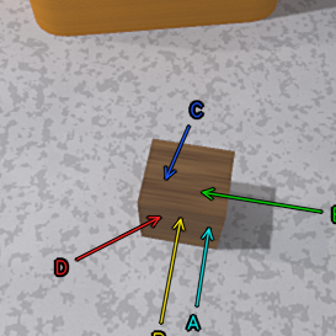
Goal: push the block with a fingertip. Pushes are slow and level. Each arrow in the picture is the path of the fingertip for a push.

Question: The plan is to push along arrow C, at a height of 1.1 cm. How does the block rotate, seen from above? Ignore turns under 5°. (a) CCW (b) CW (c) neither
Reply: a

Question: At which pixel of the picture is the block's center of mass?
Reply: [185, 196]

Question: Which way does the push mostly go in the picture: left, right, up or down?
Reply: down

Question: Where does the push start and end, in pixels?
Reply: From [188, 126] to [166, 178]
